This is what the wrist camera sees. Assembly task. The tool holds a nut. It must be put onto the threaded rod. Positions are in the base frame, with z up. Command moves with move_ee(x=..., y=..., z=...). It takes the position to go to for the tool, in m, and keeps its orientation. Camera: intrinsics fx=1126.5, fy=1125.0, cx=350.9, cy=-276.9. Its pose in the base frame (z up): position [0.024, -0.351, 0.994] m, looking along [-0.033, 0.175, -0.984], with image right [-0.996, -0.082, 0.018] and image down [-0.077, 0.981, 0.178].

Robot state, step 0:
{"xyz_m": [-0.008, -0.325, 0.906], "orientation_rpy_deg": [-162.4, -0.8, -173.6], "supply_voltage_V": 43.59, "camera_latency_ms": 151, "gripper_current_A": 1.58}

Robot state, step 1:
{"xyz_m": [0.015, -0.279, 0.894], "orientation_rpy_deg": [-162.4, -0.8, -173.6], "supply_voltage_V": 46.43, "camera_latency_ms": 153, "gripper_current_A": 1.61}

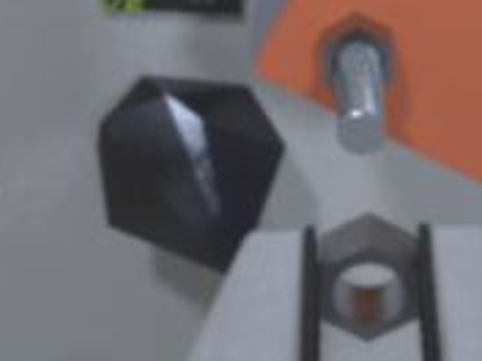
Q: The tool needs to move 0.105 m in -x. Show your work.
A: Now at [0.015, -0.279, 0.894]
Move by [-0.105, 0.000, 0.000]
x: 0.015 - 0.105 = -0.090
y: -0.279 + 0.000 = -0.279
z: 0.894 + 0.000 = 0.894
Final answer: move_ee(x=-0.090, y=-0.279, z=0.894)
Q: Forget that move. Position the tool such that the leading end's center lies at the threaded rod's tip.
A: move_ee(x=0.015, y=-0.279, z=0.871)
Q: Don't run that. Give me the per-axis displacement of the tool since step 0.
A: [0.023, 0.046, -0.012]
